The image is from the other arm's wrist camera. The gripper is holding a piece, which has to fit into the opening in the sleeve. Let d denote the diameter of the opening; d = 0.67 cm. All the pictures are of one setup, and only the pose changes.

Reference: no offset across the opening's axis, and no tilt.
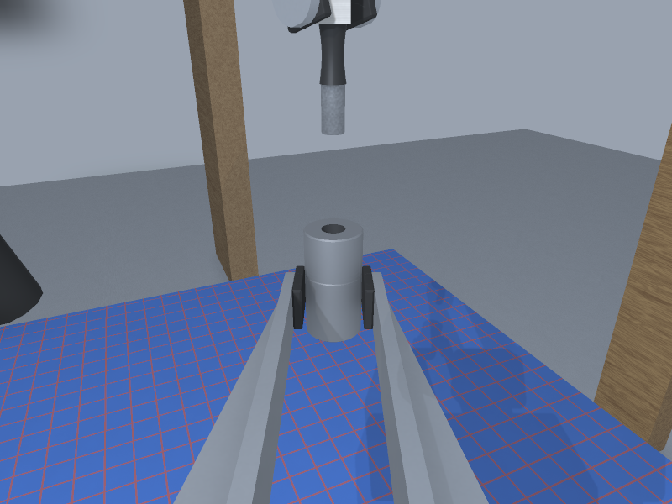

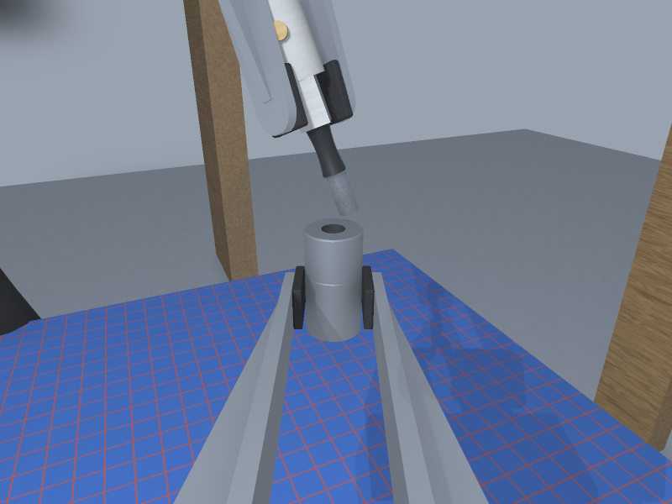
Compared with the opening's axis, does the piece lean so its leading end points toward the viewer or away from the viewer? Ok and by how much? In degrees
5° toward

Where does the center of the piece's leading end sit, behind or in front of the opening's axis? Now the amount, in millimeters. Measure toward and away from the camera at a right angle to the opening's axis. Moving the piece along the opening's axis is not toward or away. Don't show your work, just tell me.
3.5 mm behind

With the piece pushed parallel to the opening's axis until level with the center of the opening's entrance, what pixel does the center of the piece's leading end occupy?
(349, 224)

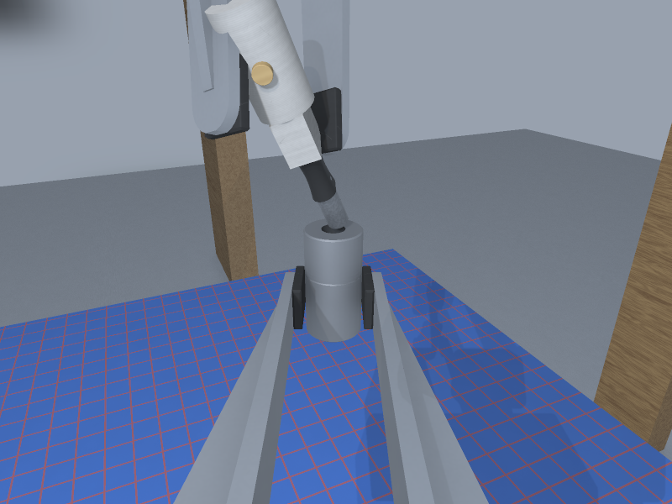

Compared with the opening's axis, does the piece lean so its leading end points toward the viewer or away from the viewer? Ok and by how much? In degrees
21° away

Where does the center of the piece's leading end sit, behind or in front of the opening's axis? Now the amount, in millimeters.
1.0 mm behind

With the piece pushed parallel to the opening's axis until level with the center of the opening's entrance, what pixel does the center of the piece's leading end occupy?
(338, 227)

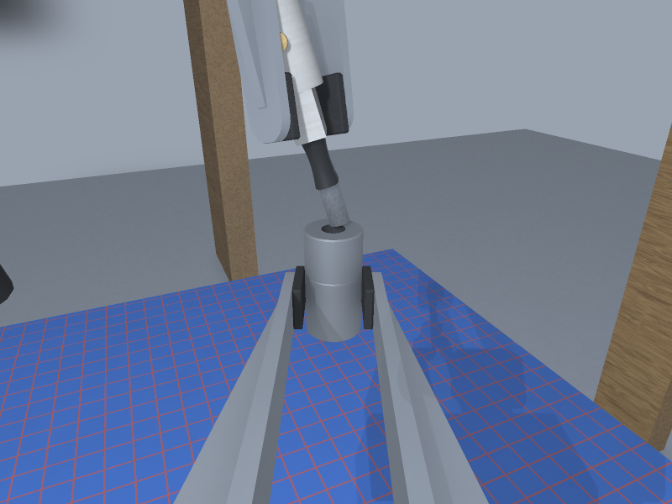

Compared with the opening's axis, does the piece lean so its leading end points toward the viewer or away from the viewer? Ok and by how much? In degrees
1° away

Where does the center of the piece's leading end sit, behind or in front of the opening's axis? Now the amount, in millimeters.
2.5 mm behind

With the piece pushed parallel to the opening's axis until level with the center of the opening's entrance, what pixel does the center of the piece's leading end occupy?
(339, 225)

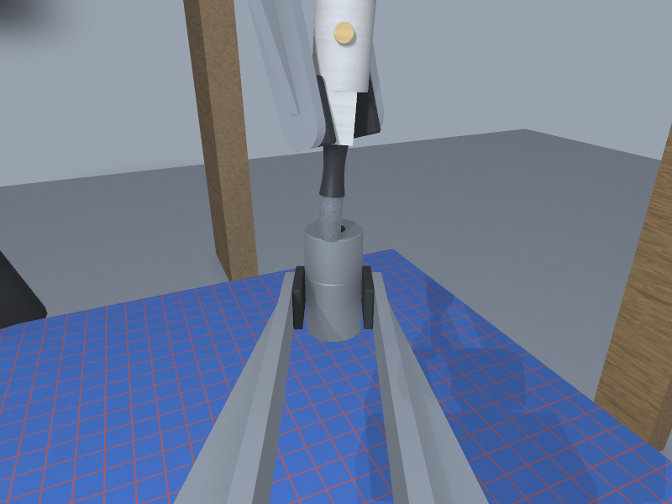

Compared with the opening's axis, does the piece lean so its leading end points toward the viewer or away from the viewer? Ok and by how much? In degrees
4° toward

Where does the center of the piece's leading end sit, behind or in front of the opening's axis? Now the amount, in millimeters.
7.1 mm in front

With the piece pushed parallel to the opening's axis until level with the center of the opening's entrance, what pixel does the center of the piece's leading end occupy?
(328, 239)

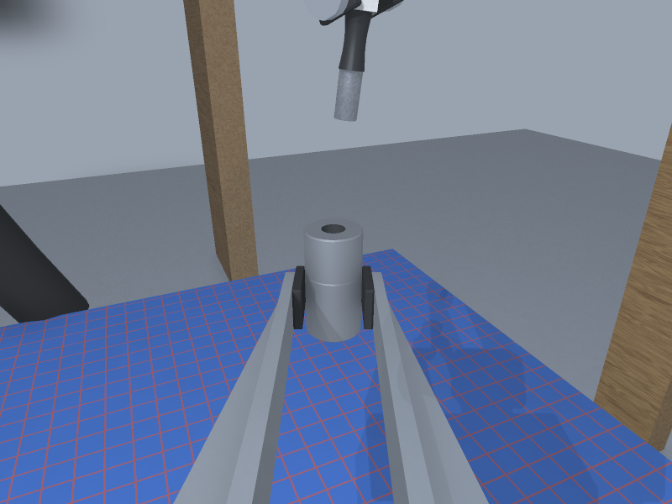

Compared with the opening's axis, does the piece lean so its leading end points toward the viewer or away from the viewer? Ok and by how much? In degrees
2° toward

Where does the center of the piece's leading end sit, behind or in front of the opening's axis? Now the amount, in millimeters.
3.7 mm behind

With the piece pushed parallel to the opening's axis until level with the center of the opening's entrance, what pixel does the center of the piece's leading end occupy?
(344, 223)

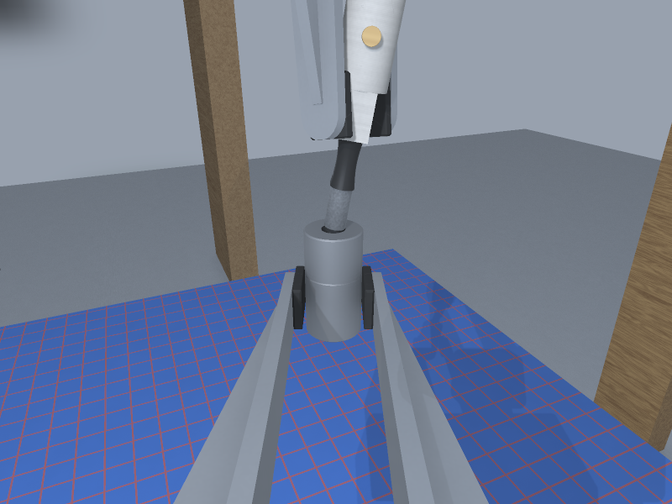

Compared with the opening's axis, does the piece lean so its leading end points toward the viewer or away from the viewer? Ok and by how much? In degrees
1° toward

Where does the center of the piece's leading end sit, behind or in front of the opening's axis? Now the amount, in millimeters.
0.1 mm in front

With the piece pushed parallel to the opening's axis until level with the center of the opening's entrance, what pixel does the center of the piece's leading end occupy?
(334, 228)

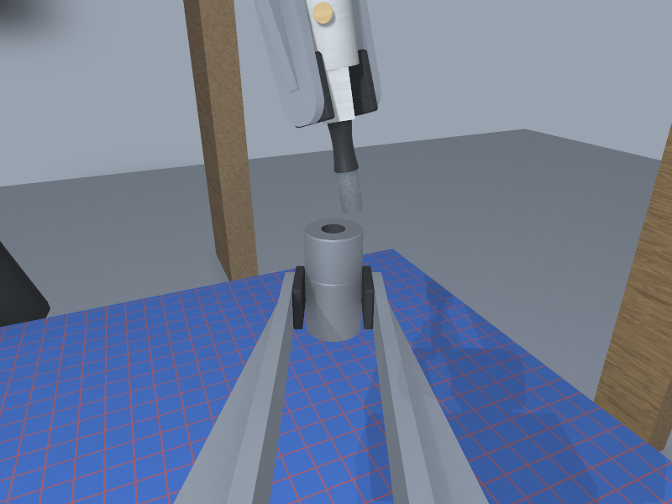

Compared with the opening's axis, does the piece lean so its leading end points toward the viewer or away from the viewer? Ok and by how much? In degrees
0°

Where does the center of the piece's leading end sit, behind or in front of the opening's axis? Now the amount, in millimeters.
1.0 mm behind

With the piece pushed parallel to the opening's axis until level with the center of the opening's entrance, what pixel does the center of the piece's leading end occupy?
(352, 227)
